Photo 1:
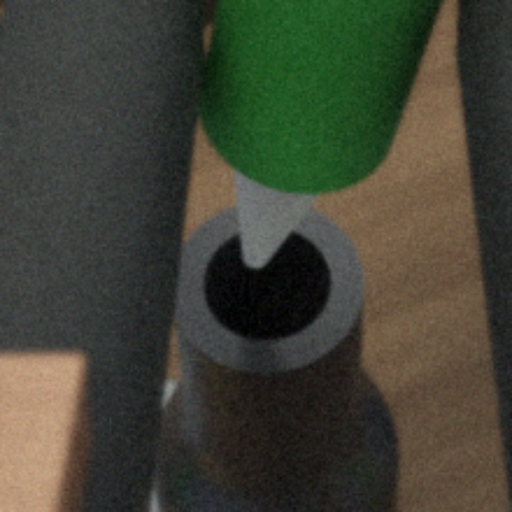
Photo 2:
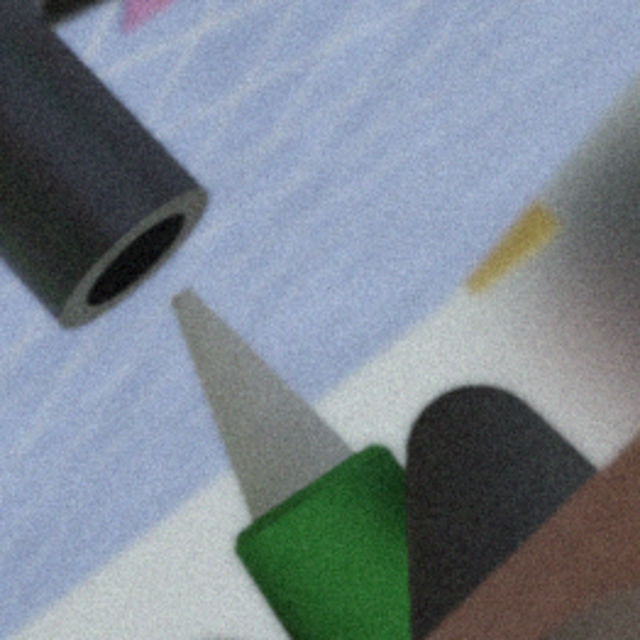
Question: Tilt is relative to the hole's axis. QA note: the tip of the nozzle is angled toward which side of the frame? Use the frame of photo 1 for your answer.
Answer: Left
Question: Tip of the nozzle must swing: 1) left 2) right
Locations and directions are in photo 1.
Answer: 2
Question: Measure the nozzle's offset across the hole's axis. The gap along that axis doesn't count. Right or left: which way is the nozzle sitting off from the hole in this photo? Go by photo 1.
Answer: left
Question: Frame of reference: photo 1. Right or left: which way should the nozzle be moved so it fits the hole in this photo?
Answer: right
